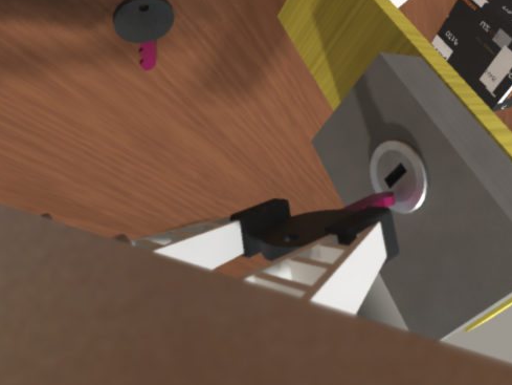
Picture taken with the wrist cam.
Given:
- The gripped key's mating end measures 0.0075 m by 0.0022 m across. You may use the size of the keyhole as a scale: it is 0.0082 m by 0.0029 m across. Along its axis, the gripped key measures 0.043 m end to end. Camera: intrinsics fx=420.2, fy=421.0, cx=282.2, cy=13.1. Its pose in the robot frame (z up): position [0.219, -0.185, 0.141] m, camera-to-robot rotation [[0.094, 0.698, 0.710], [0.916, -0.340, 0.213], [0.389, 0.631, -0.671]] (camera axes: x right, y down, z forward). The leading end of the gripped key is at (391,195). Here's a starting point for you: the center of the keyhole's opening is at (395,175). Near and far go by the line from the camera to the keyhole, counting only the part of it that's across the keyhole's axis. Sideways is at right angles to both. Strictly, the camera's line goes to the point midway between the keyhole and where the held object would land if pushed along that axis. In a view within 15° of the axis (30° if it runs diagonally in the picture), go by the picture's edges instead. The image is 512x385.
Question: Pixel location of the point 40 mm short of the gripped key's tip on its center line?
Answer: (284,249)
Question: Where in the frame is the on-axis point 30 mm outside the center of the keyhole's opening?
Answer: (312,188)
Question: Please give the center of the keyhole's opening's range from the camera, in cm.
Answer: 12.8 cm
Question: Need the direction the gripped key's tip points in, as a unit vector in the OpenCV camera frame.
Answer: [0.73, 0.02, 0.68]
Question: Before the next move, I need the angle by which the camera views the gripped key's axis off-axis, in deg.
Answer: 38.1°
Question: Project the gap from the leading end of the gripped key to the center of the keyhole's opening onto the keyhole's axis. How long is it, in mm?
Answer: 1.5 mm
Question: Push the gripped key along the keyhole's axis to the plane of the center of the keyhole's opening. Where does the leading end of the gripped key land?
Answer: (394,195)
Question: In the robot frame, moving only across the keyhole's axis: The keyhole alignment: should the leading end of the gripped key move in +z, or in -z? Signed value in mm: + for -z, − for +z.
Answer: 3.5
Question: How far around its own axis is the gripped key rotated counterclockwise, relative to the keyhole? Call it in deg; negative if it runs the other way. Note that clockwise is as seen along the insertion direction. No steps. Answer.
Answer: -35.1
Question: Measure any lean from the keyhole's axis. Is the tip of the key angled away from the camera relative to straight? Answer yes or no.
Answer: yes
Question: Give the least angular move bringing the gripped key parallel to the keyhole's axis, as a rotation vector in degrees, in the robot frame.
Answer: [8, -5, 0]
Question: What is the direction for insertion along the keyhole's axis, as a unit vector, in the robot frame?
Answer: [0.58, 0.81, 0.00]
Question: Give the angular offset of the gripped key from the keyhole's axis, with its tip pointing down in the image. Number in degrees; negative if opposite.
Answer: -8.6
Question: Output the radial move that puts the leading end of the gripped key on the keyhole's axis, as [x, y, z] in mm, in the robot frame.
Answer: [-3.1, 2.2, -3.5]
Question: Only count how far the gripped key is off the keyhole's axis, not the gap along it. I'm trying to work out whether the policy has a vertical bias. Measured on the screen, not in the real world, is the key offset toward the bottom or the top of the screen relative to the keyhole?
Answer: Bottom
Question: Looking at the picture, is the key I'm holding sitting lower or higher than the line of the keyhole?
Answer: lower
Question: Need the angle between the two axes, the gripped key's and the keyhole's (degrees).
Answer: 9.4°
